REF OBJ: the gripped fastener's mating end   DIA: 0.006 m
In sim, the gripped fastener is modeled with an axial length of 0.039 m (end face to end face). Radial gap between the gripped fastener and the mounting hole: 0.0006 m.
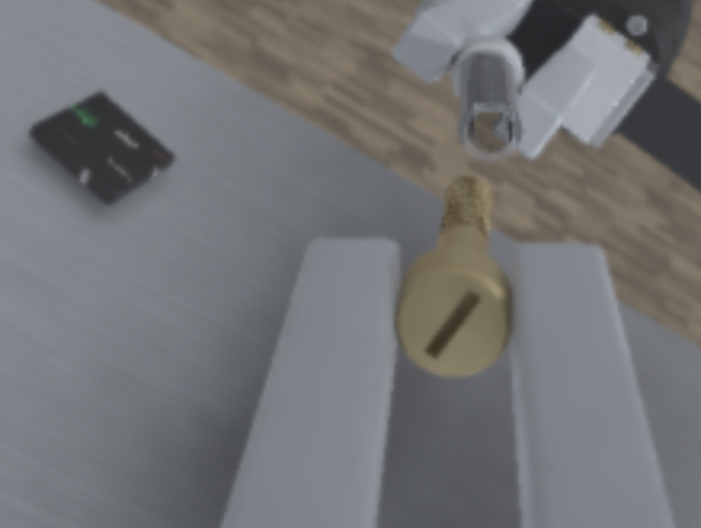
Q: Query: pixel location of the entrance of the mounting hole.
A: (490, 131)
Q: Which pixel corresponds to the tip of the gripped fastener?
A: (468, 195)
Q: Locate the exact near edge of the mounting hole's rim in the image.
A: (489, 110)
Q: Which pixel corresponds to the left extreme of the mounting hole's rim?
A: (467, 132)
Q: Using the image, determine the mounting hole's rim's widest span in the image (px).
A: 47
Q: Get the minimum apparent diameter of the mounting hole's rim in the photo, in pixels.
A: 43
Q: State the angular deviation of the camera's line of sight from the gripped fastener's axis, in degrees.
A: 18
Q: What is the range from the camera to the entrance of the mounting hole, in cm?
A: 15.1 cm
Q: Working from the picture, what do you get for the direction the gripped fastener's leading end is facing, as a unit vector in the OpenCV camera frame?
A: [0.06, -0.24, 0.97]
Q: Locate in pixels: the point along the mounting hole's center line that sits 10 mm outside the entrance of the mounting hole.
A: (491, 158)
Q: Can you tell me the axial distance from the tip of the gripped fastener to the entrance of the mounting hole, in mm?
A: 22.2
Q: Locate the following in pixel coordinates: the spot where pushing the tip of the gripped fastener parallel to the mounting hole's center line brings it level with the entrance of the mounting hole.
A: (468, 131)
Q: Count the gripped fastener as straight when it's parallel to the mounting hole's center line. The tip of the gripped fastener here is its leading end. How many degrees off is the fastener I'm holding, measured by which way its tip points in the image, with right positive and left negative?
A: 2°
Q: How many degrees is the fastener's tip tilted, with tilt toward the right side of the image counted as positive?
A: 2°
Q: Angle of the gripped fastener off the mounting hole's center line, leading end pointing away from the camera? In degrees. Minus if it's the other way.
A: 8
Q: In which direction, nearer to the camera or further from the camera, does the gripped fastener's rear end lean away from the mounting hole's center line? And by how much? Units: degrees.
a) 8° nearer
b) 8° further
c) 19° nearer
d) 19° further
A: a
